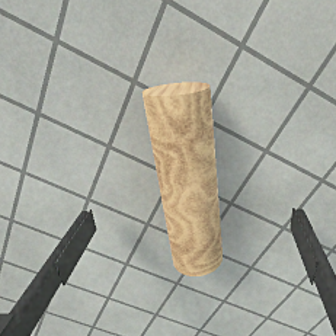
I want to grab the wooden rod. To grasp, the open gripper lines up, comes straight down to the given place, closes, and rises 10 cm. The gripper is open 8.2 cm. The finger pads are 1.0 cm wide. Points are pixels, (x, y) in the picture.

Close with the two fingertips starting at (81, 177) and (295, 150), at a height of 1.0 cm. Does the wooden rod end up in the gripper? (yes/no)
yes
